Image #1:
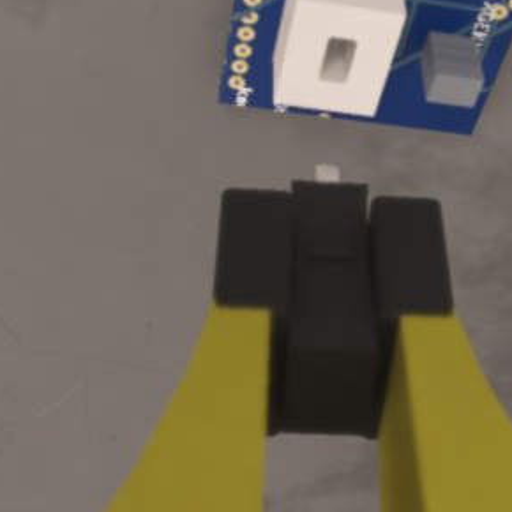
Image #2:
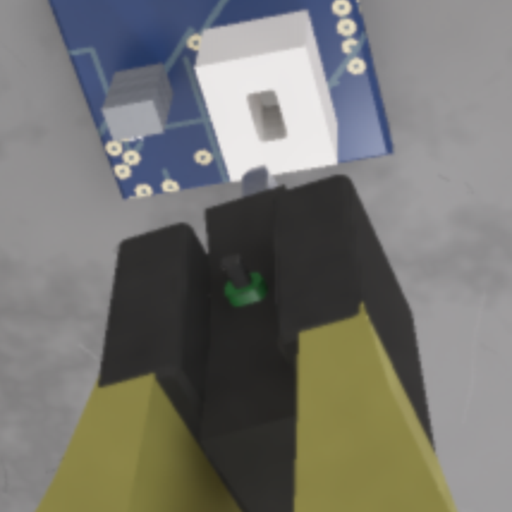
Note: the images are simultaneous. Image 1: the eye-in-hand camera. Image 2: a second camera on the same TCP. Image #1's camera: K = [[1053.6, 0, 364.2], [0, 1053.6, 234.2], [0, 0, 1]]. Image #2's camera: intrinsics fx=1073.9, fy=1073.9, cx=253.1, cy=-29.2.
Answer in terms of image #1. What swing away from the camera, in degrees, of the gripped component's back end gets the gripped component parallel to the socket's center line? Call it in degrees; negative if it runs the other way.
8
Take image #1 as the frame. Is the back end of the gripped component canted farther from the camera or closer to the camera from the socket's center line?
Closer
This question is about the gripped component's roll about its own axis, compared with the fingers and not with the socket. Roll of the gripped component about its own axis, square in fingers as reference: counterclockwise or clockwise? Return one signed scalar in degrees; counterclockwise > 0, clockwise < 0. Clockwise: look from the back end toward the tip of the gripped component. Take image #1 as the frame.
0
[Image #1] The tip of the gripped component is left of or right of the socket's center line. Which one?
Left
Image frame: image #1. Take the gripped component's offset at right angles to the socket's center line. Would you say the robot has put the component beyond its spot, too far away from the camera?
Yes
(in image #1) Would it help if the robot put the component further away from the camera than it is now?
No
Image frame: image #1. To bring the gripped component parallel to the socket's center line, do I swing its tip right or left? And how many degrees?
Left, 1 degree
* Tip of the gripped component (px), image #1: [325, 180]
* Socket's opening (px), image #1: [337, 60]
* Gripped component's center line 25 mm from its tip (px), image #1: [328, 358]
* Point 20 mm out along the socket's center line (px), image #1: [347, 190]
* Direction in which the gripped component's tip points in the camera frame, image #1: [-0.04, -0.65, 0.76]
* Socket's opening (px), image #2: [267, 116]
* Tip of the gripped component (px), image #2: [264, 181]
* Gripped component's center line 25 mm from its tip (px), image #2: [275, 421]
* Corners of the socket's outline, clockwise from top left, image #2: [244, 94], [275, 88], [289, 138], [259, 143]
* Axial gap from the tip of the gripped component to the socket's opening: 15.9 mm
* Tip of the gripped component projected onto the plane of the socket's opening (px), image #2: [273, 89]
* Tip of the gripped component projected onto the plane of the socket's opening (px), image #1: [319, 80]
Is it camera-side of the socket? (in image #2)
Yes.
